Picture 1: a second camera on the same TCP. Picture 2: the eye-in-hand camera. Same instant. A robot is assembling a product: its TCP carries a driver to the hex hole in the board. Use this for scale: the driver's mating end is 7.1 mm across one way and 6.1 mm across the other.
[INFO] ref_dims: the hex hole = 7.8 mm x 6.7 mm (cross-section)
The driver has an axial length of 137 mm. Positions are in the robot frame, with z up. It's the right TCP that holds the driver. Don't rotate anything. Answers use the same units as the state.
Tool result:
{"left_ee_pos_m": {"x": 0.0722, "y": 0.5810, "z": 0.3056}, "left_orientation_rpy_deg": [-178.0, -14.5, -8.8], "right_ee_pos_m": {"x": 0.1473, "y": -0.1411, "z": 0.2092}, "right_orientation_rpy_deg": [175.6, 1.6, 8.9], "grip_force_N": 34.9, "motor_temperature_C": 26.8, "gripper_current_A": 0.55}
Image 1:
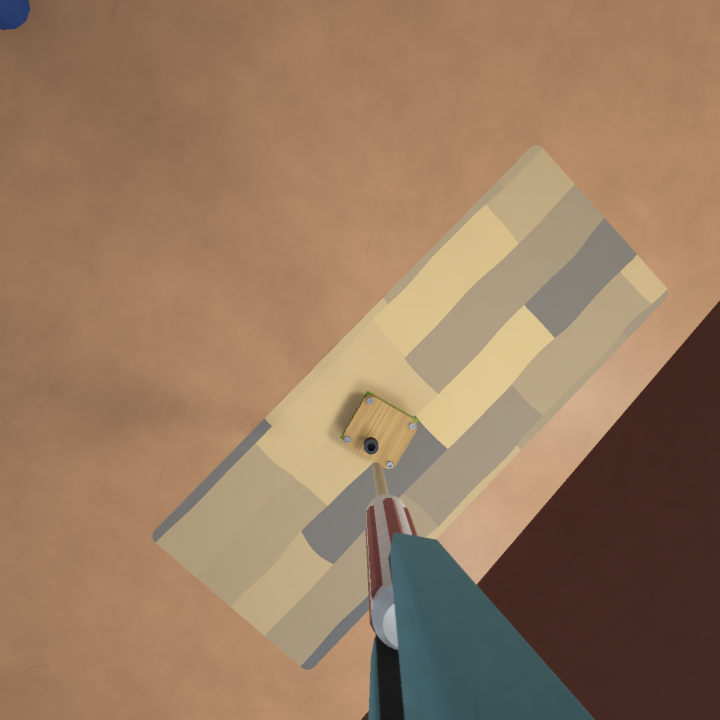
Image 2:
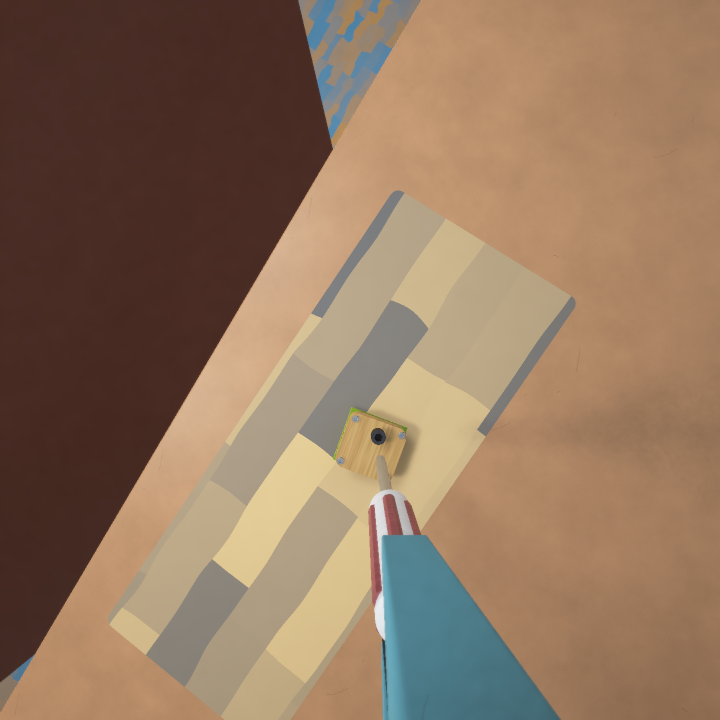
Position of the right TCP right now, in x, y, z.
{"x": 0.1473, "y": -0.1411, "z": 0.2092}

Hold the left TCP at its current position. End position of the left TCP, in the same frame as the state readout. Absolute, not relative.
{"x": 0.0722, "y": 0.5810, "z": 0.3056}
